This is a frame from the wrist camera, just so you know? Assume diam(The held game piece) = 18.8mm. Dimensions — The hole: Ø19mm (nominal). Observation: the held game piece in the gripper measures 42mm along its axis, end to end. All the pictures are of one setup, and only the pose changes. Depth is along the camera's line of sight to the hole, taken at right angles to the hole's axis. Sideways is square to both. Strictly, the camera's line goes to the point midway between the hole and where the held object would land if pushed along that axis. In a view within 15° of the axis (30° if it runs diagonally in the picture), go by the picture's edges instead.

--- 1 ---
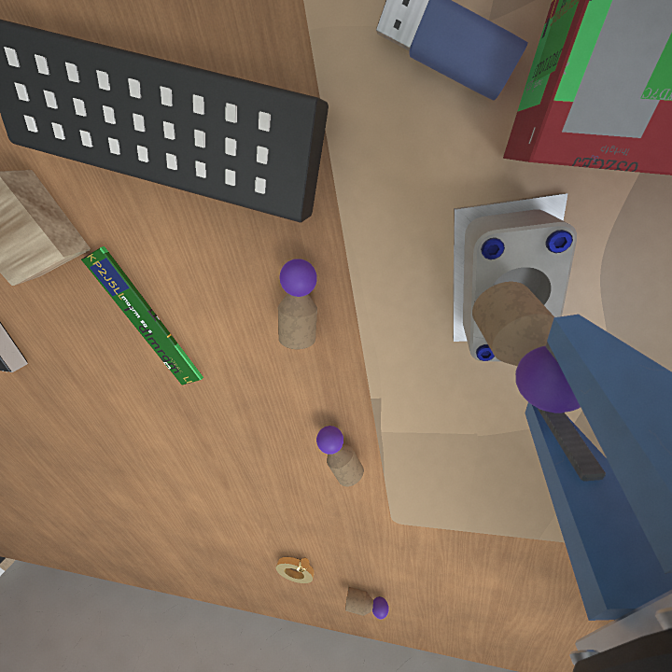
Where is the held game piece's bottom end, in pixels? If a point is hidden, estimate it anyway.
(500, 305)
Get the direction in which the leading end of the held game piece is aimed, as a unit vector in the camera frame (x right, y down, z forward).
[0.00, -0.64, 0.77]

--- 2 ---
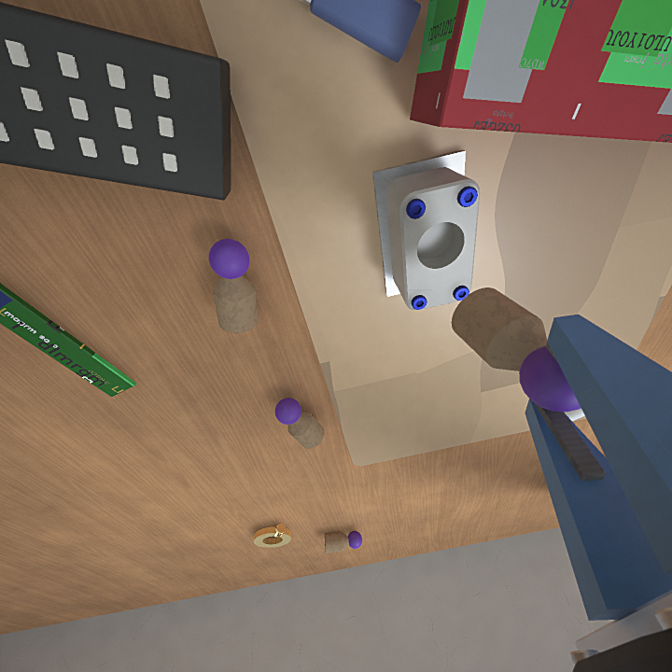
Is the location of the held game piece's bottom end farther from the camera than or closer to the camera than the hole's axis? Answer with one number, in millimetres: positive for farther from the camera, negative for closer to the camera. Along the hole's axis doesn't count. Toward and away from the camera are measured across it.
8.7
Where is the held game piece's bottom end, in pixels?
(475, 312)
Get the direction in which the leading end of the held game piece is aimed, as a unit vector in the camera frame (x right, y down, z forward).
[-0.28, -0.56, 0.78]

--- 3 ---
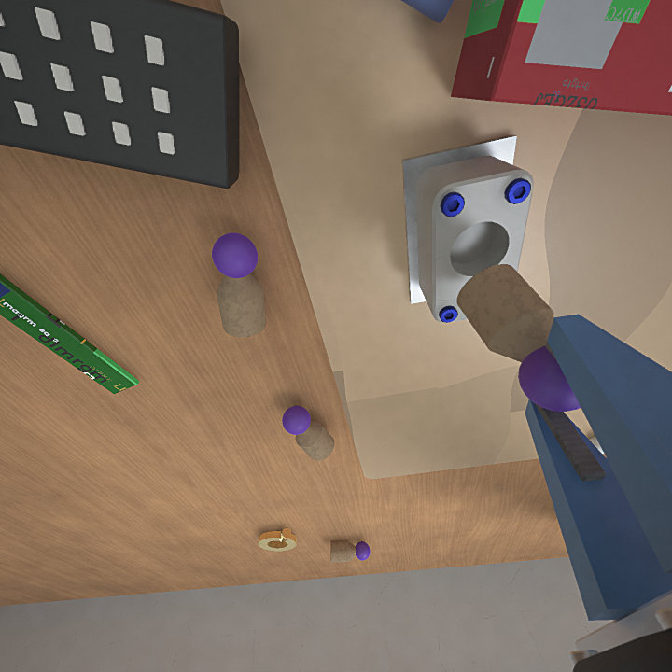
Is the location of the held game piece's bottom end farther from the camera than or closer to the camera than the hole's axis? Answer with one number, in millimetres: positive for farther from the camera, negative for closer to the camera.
3.3
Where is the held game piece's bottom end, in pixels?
(484, 286)
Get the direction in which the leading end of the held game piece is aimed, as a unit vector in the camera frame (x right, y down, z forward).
[-0.29, -0.78, 0.56]

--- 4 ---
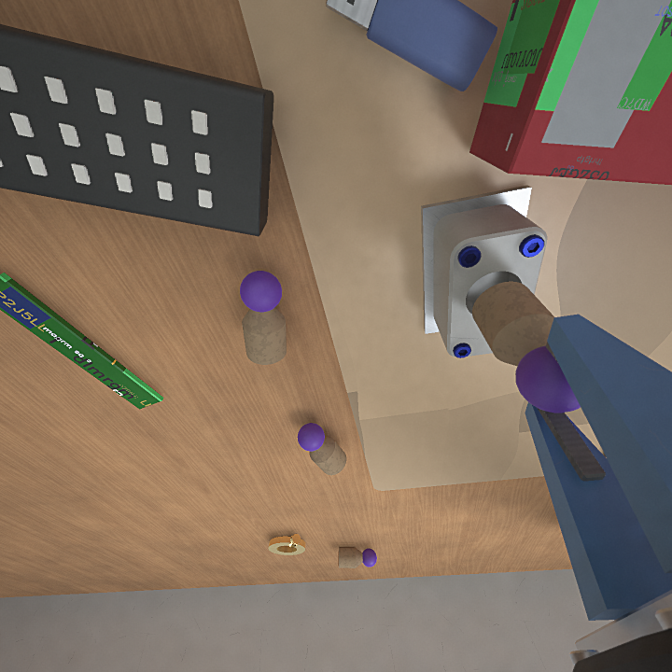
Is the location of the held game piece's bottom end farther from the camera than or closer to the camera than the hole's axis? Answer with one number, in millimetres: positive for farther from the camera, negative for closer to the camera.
0.0
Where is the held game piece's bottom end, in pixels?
(500, 305)
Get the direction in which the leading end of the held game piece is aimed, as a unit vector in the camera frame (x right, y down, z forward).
[0.00, -0.64, 0.77]

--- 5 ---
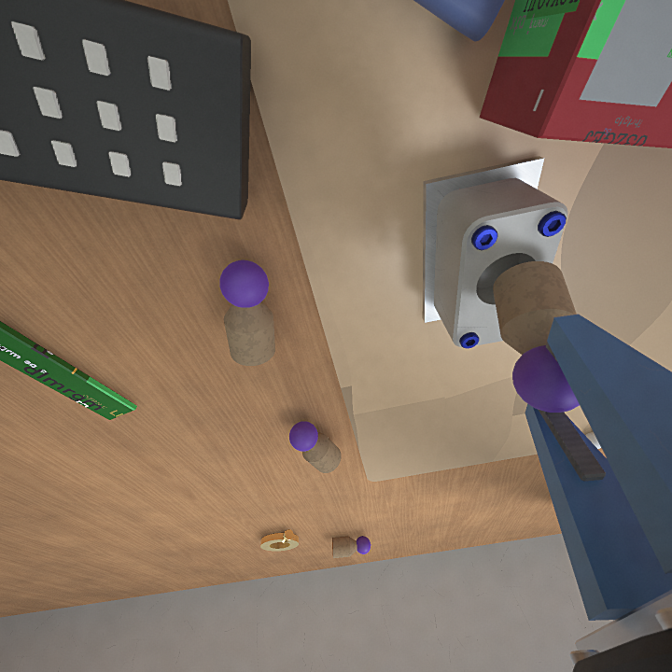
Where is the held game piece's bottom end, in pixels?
(526, 283)
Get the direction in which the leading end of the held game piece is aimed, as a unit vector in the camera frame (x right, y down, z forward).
[0.15, -0.82, 0.55]

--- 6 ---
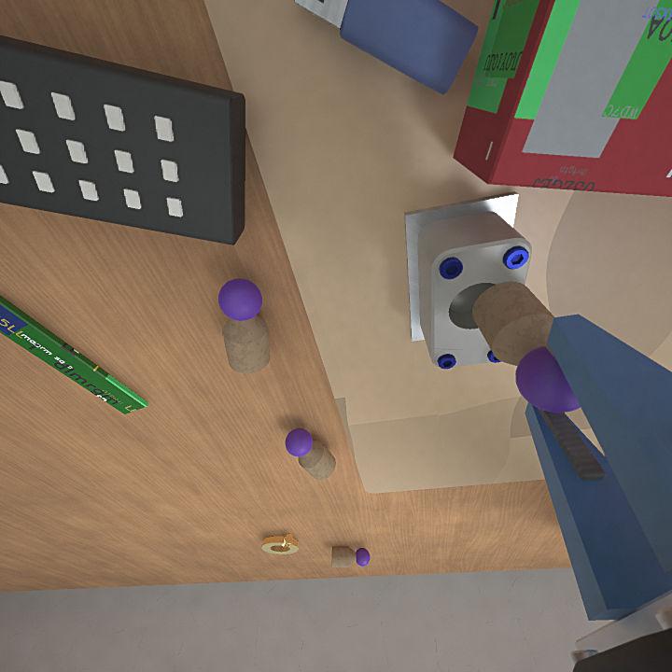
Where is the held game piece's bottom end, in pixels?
(500, 305)
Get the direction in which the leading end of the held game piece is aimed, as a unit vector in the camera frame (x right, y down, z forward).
[0.00, -0.64, 0.77]

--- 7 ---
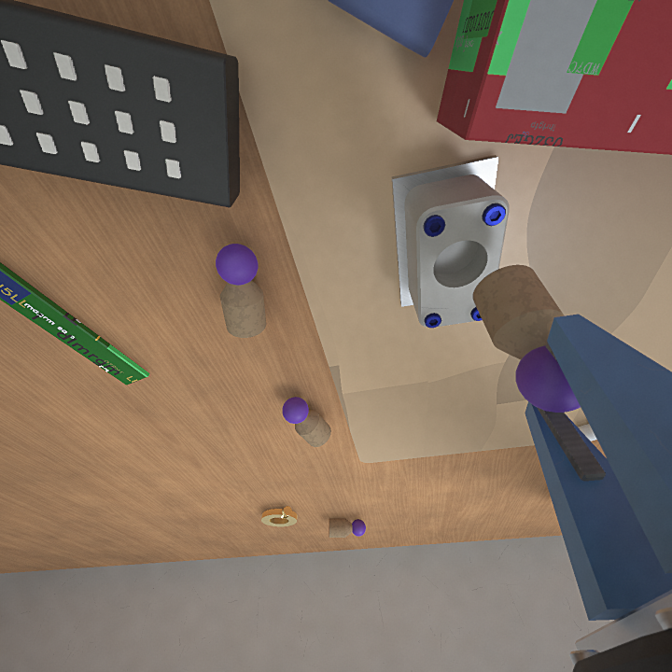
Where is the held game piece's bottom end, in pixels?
(502, 287)
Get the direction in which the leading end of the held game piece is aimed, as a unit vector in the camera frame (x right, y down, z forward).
[-0.07, -0.79, 0.61]

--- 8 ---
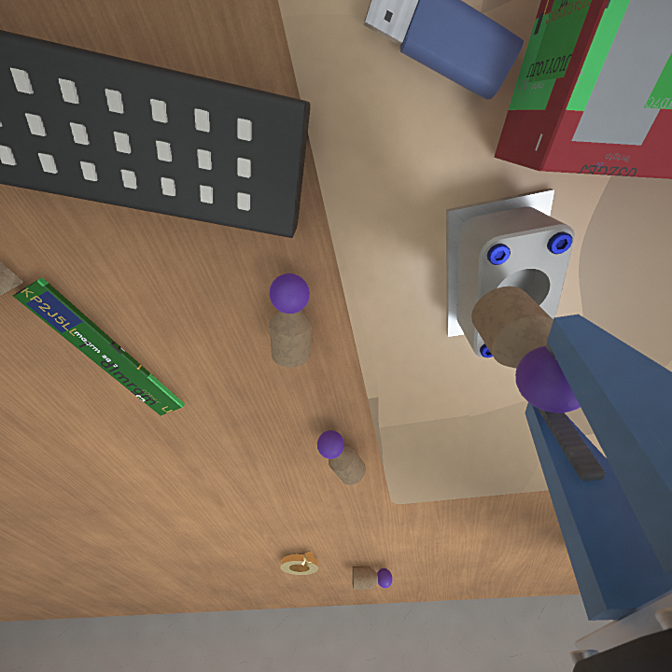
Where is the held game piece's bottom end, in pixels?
(499, 310)
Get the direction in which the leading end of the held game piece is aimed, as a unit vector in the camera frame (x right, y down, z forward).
[0.01, -0.59, 0.81]
